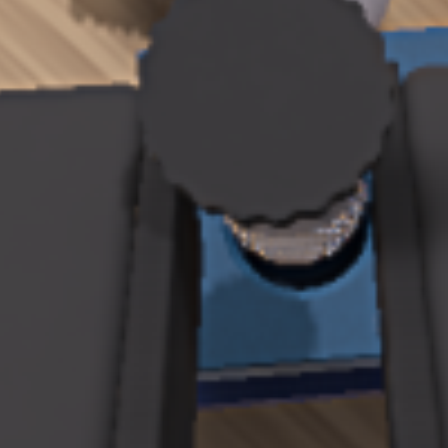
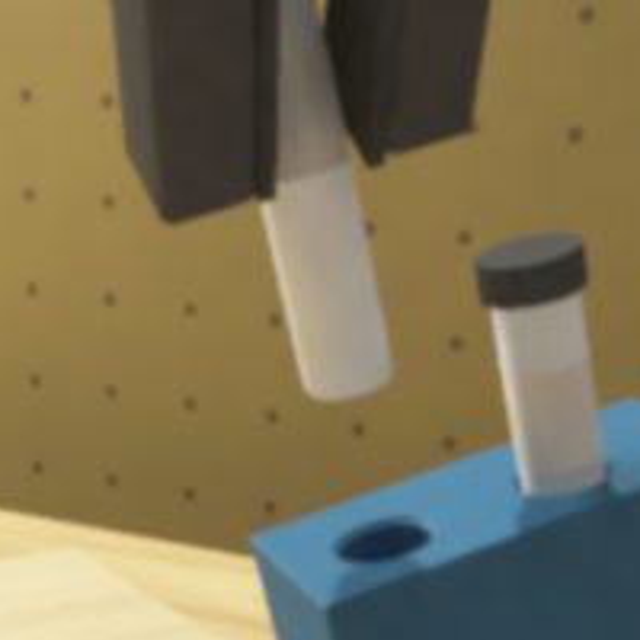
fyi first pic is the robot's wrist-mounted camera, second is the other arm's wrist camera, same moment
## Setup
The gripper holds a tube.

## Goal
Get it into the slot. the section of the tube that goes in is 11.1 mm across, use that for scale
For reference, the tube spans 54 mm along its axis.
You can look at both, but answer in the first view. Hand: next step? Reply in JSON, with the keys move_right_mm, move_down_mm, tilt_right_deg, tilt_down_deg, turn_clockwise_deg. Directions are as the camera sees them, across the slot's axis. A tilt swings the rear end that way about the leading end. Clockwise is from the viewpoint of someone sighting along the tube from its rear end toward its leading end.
{"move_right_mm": 0.0, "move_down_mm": 0.2, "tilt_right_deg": 0, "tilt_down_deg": 0, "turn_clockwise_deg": 0}
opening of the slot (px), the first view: x=301, y=219
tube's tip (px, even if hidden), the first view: x=294, y=193
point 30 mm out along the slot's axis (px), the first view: x=290, y=183
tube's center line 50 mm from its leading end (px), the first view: x=267, y=101
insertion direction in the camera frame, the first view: [-0.02, 0.15, 0.99]
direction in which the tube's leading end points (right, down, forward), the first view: [-0.02, 0.15, 0.99]
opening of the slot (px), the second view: x=384, y=539
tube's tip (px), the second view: x=349, y=384
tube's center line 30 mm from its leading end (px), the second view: x=295, y=137
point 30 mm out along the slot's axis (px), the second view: x=335, y=316
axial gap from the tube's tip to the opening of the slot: 21.2 mm
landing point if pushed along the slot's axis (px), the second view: x=383, y=538
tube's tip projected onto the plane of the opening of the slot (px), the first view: x=301, y=217
